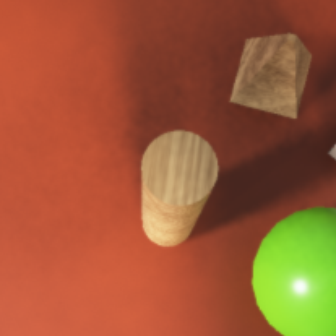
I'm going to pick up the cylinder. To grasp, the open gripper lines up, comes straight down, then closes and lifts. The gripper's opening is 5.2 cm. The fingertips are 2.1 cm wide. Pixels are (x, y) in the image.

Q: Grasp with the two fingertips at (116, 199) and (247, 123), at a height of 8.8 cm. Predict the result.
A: It's held firmly, and lifts cleanly.
